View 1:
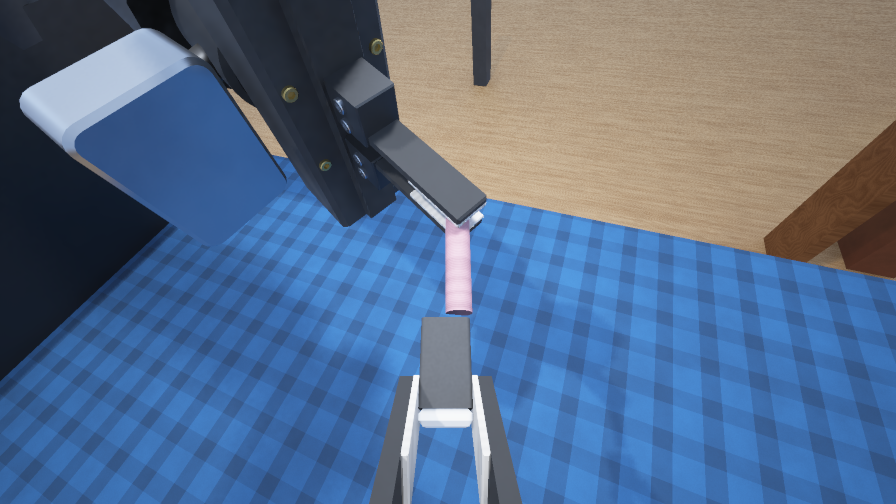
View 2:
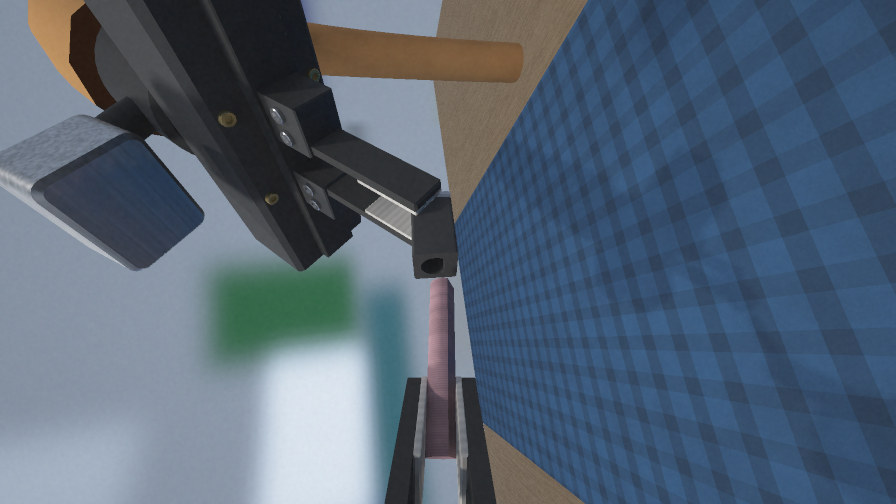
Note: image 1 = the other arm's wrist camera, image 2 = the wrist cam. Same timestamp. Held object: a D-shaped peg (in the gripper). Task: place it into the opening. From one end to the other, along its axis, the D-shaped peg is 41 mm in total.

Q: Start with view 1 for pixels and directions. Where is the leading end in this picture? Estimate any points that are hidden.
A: (459, 313)
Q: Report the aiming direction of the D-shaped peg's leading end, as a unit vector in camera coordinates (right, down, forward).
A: [0.00, 0.91, -0.42]
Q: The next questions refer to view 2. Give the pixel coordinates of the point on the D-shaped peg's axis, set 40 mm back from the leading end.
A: (443, 453)
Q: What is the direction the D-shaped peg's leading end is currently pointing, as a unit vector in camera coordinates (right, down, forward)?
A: [0.00, -0.80, 0.59]
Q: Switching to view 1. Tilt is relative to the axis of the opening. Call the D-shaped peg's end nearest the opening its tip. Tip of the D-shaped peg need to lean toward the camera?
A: Yes
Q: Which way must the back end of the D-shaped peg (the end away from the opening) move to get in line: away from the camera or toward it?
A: Away from the camera
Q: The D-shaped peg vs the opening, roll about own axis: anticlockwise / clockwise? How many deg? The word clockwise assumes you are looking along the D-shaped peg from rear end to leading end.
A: Anticlockwise, 19°
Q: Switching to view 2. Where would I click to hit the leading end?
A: (443, 284)
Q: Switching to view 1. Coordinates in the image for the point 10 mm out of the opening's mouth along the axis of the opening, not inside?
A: (445, 289)
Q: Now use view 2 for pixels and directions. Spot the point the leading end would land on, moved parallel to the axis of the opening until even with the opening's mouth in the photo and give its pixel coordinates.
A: (442, 273)
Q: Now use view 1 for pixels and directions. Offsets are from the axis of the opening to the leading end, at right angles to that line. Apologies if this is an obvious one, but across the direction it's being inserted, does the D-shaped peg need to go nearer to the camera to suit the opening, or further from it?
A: nearer
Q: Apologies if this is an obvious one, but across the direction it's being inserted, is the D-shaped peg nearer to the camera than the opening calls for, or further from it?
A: further
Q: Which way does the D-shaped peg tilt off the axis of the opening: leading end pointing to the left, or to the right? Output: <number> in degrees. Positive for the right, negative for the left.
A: 0
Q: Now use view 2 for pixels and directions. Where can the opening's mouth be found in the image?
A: (435, 266)
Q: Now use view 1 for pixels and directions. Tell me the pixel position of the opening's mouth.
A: (445, 324)
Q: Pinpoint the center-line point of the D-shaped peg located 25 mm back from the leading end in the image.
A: (457, 232)
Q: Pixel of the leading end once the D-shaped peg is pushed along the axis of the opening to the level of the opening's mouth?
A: (459, 326)
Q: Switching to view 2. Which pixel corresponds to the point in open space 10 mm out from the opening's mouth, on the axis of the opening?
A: (438, 298)
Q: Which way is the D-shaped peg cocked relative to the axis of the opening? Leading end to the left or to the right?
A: Right
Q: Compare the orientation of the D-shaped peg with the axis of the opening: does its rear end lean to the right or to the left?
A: Left
